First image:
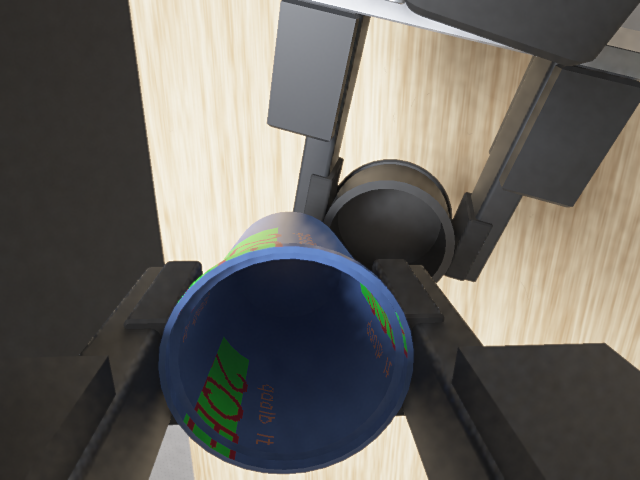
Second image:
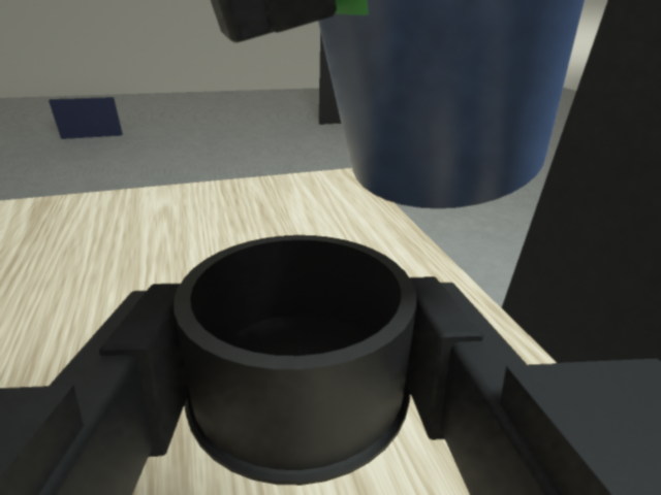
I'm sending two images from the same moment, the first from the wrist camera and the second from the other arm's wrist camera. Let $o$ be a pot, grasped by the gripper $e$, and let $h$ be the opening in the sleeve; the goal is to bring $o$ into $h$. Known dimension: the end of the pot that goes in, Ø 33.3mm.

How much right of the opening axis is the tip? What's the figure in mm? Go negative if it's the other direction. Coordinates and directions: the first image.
-26.3

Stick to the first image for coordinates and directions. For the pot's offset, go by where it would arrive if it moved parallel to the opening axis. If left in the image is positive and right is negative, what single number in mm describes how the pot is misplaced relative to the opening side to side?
+26.3 mm

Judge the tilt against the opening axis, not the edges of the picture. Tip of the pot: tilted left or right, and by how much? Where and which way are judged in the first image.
Left by 12°

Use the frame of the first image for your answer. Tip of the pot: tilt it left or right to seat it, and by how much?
Right by 12°

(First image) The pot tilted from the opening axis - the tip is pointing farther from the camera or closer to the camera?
Farther

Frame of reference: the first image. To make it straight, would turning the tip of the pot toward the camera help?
Yes

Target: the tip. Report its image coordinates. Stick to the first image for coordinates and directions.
[289, 267]

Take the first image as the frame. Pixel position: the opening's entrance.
[385, 245]

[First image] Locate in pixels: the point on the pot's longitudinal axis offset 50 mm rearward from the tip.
[289, 354]

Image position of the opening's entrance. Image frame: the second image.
[297, 284]

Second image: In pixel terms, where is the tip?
[443, 151]

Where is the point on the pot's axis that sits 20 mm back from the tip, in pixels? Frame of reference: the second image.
[442, 32]

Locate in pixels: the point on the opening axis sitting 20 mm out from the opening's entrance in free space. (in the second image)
[295, 185]

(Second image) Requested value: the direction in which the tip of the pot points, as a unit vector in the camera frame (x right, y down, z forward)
[0.19, 0.73, 0.66]

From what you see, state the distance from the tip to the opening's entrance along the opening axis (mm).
24.7 mm

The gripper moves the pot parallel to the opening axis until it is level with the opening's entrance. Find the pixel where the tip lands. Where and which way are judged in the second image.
[425, 269]

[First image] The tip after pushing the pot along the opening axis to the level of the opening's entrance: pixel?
[308, 234]

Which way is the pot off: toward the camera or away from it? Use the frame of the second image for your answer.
Away from the camera, 9.4 mm.

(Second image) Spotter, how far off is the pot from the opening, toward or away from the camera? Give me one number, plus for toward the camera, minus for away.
-9.4 mm

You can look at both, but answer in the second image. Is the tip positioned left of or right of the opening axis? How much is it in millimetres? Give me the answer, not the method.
Right, 25.3 mm

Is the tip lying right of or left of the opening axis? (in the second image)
Right
